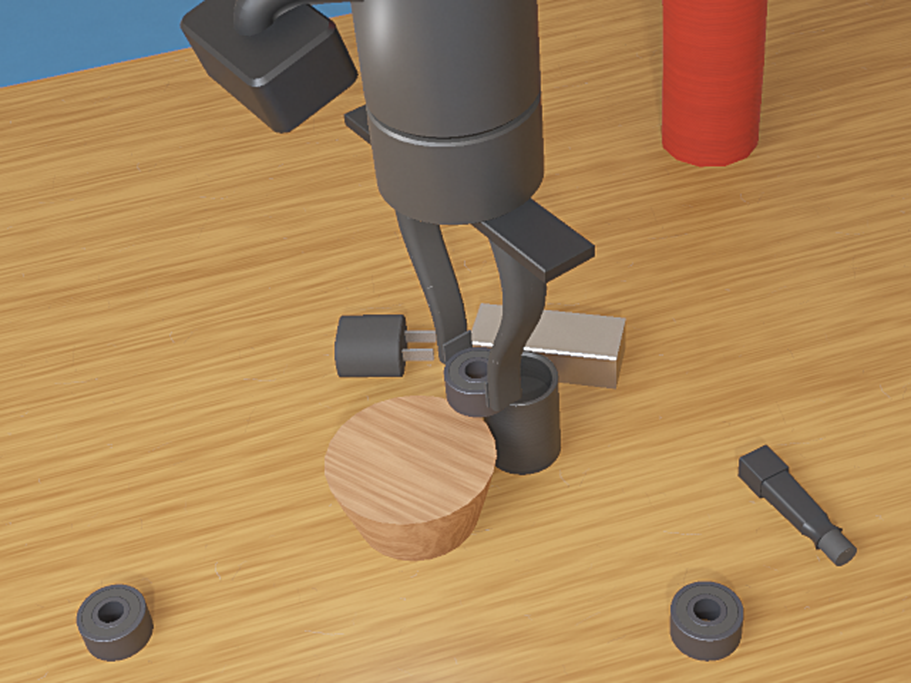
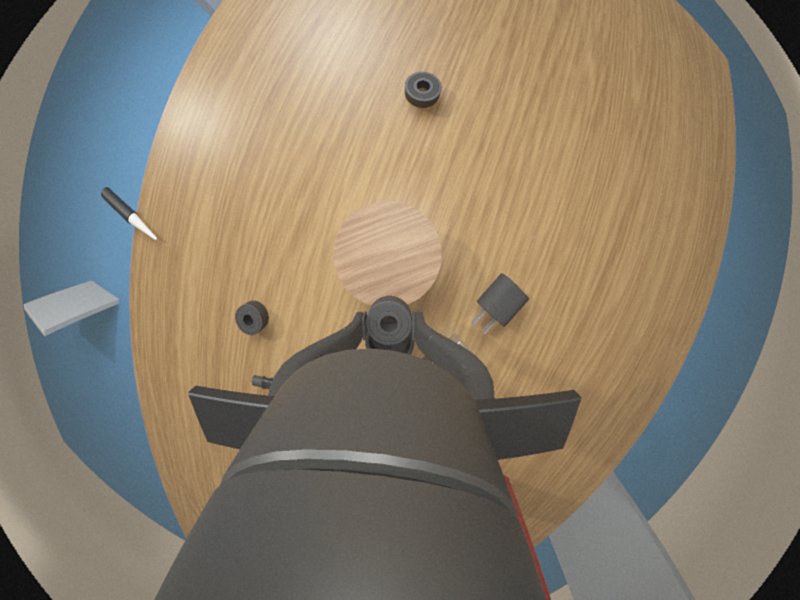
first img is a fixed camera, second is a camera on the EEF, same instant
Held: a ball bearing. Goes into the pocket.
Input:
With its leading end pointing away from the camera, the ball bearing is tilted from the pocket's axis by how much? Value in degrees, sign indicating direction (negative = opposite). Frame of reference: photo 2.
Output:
0
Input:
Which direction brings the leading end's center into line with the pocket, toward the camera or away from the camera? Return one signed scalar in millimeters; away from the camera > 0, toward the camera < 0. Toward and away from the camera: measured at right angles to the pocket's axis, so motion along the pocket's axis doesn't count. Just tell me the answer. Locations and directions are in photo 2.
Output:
20.3
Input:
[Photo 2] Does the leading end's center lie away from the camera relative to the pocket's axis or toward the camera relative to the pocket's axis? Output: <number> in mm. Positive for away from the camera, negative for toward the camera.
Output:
-20.3
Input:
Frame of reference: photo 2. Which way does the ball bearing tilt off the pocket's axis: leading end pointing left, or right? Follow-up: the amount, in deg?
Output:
0°
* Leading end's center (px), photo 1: (479, 393)
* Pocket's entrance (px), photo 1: (518, 376)
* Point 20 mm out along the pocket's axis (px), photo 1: (516, 342)
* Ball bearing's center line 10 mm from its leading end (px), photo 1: (477, 376)
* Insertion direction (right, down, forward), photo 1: [0.08, 0.72, 0.68]
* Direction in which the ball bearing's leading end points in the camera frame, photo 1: [0.08, 0.72, 0.68]
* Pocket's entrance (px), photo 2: (389, 343)
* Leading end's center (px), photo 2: (389, 316)
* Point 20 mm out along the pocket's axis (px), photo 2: (388, 356)
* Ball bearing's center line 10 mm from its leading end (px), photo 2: (389, 321)
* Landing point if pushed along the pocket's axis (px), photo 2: (389, 315)
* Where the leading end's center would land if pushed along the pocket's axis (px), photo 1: (479, 398)
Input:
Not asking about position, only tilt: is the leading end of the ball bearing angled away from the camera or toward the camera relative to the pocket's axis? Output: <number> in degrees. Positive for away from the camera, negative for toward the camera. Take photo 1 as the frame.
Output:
0
